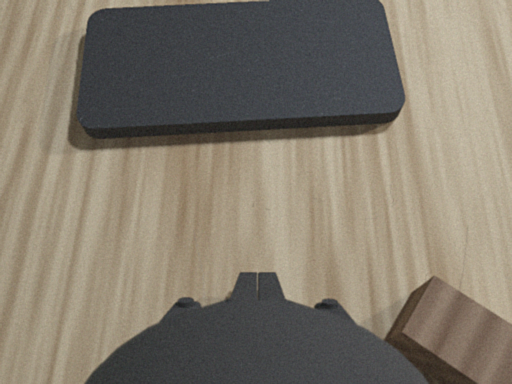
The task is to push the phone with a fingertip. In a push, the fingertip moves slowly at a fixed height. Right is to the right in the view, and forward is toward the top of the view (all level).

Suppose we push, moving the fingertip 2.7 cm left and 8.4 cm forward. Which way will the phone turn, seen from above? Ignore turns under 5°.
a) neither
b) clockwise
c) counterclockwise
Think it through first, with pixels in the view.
The push goes from [257, 285] to [195, 93].
In the view, it goes mostly up.
The center of mass is at [239, 63].
The push's line passes left of the center of mass.
Pushing up, left of the center of mass, turns it clockwise.
Answer: b

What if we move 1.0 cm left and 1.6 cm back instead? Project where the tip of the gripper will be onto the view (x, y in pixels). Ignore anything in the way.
[227, 331]
